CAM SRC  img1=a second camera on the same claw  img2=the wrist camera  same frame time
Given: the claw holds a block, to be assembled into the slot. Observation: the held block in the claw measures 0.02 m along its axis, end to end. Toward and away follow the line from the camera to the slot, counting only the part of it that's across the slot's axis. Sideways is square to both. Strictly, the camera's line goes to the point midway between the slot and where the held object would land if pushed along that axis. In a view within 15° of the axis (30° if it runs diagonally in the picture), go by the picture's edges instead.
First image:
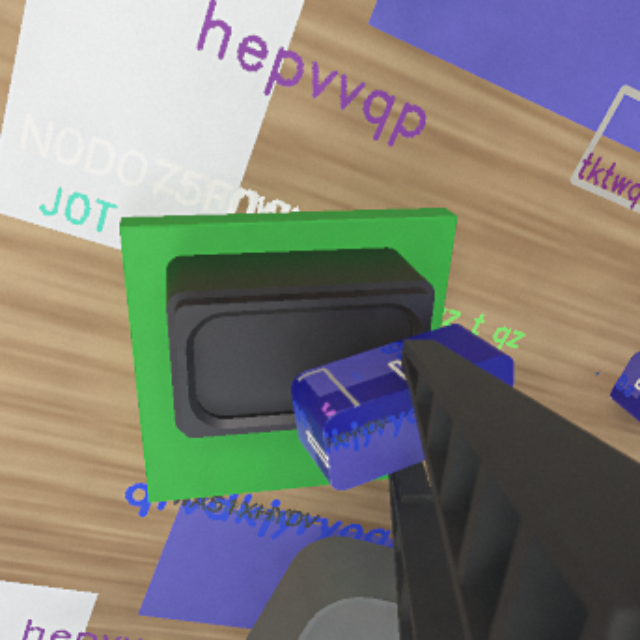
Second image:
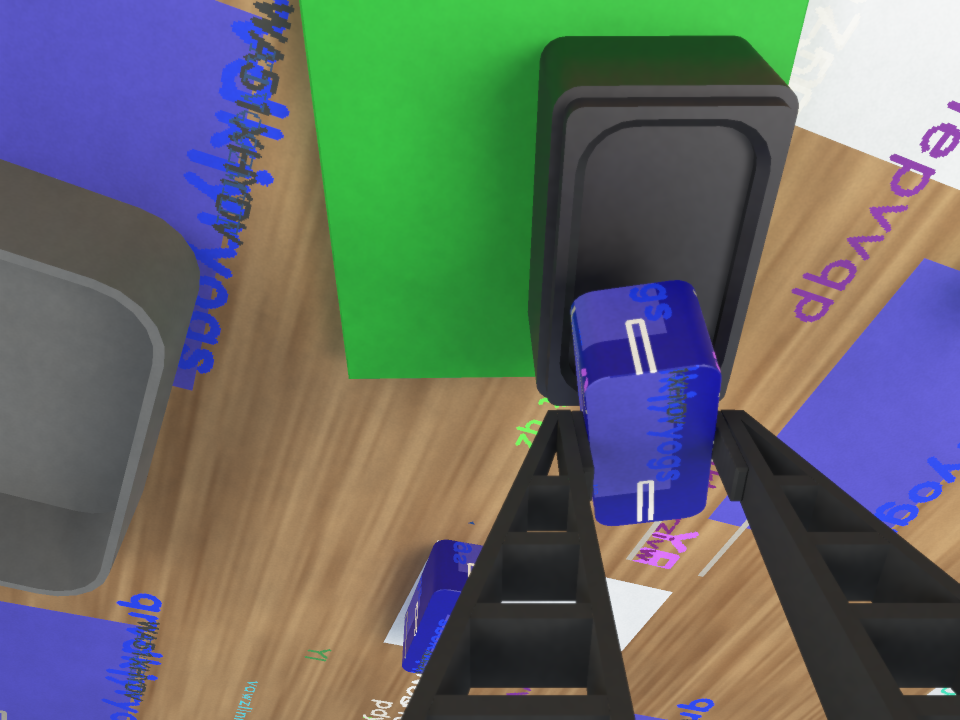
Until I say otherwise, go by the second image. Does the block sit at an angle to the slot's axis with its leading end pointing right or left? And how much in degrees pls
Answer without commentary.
right, 3 degrees
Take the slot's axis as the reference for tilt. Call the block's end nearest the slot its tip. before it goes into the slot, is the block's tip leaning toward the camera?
yes
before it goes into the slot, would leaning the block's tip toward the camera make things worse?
yes
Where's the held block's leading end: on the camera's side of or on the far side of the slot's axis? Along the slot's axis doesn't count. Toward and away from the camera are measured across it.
far side
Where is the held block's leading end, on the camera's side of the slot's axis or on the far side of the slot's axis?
far side
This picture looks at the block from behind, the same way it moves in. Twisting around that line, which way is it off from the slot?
Counterclockwise.
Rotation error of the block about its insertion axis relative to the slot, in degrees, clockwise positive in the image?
-9
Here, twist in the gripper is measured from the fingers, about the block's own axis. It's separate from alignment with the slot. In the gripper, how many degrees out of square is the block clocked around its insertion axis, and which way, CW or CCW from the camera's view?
9° CCW
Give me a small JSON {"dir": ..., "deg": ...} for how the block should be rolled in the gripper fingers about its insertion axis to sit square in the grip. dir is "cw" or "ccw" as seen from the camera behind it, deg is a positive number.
{"dir": "cw", "deg": 9}
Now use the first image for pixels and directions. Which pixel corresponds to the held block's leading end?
[382, 384]
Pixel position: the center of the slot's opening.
[306, 367]
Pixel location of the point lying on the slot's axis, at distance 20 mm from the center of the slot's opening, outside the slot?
[323, 407]
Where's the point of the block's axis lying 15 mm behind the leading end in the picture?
[412, 412]
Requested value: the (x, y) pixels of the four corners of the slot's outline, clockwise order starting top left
[192, 321], [418, 308], [405, 408], [198, 425]
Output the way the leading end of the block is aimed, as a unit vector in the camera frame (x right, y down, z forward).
[-0.35, -0.42, 0.84]
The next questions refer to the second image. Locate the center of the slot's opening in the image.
[656, 276]
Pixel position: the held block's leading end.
[633, 373]
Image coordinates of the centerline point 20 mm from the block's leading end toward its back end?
[651, 455]
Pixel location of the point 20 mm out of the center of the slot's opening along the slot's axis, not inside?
[678, 337]
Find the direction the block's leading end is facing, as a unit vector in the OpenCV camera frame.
[-0.04, -0.76, 0.65]
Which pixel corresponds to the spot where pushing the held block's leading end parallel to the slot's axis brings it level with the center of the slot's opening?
[628, 355]
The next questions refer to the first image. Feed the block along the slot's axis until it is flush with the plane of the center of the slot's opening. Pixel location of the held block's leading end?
[376, 372]
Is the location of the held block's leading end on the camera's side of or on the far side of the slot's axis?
far side
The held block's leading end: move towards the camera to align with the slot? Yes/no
yes
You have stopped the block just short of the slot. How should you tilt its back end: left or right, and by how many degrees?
Left, 10°
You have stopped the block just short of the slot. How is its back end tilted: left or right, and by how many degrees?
Right, 10°
